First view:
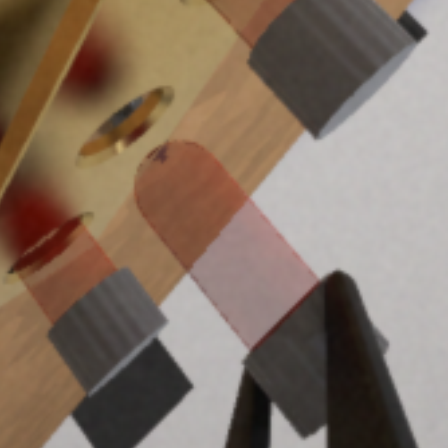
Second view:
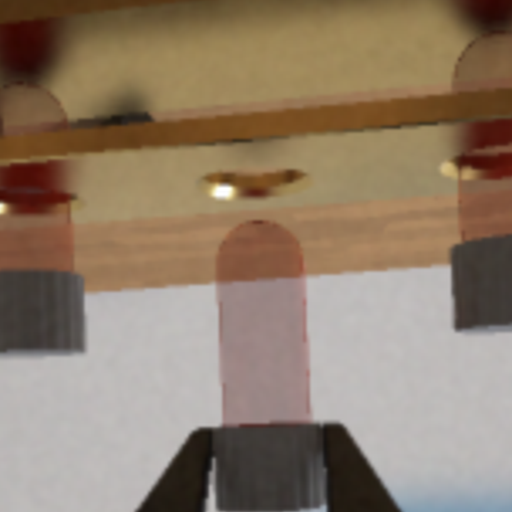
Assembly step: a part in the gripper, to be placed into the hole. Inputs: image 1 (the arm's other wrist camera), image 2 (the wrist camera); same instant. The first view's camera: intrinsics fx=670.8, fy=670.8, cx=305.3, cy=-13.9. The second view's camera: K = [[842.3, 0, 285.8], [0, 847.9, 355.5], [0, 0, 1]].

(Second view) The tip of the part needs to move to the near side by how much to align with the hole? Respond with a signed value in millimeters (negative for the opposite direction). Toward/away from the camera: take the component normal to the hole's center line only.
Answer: 0.5
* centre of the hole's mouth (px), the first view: (127, 127)
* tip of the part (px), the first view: (152, 152)
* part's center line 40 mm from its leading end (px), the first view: (299, 331)
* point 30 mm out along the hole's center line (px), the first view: (231, 255)
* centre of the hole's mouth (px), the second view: (255, 183)
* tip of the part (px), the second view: (258, 221)
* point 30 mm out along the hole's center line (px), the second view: (261, 348)
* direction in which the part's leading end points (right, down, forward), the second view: [-0.05, -1.00, 0.05]
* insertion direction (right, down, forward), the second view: [-0.04, -1.00, 0.05]
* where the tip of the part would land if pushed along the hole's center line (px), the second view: (256, 184)
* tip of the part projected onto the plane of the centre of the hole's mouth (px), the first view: (130, 125)
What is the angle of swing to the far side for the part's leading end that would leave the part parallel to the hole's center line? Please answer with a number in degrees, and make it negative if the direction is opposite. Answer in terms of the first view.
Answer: 0
